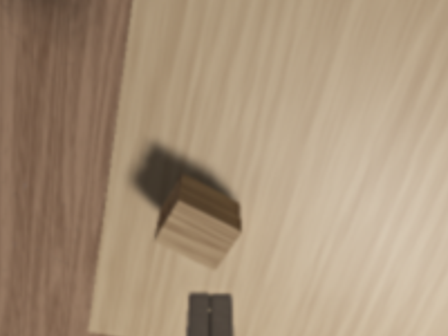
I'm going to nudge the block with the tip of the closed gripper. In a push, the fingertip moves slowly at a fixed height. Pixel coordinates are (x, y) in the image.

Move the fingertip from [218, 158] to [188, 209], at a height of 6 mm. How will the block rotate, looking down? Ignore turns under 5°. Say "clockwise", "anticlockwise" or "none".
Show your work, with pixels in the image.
In the image, it goes mostly down.
The center of mass is at [198, 221]. Projected to the push's height, it's at [199, 213].
The push's line passes left of the center of mass.
Pushing down, left of the center of mass, turns it counterclockwise.
Answer: anticlockwise
